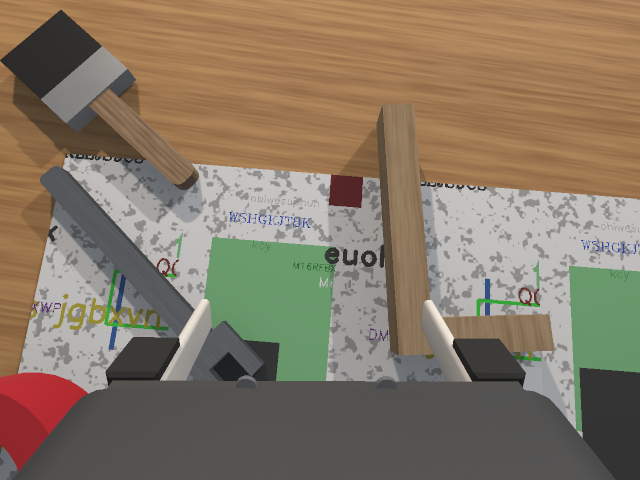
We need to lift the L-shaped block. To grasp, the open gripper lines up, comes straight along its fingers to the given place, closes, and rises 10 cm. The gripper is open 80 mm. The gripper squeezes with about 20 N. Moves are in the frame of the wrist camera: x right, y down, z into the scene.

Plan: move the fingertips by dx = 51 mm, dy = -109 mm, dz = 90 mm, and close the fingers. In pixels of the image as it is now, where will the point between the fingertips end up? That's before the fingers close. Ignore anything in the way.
[400, 107]

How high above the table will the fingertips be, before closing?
37 mm

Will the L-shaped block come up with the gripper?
No

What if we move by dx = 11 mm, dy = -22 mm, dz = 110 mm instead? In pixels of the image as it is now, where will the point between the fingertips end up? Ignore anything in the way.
[334, 248]

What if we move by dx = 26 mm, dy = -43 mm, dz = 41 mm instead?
[370, 209]

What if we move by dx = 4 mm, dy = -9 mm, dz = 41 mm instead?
[325, 280]

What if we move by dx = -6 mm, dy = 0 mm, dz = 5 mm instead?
[300, 312]

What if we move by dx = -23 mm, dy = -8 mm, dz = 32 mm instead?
[268, 284]

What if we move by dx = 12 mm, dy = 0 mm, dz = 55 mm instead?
[341, 294]

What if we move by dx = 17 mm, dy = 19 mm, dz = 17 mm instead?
[357, 351]

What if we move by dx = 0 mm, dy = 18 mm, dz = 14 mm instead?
[317, 352]
